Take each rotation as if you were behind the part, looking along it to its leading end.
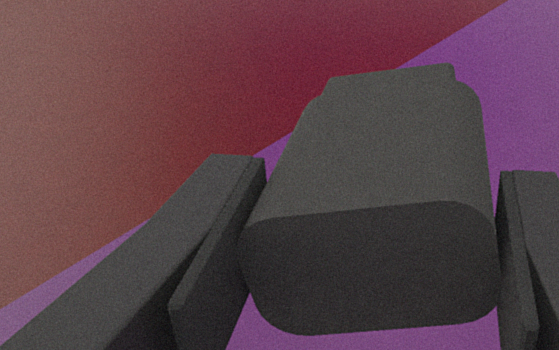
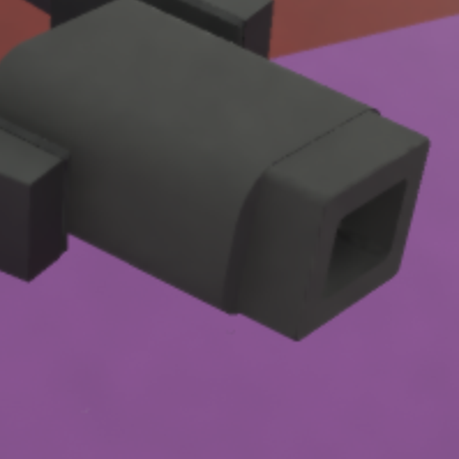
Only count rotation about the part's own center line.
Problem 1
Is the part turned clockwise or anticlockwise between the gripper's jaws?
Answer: anticlockwise
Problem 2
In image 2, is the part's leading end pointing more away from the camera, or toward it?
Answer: toward
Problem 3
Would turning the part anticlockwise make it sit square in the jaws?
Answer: no
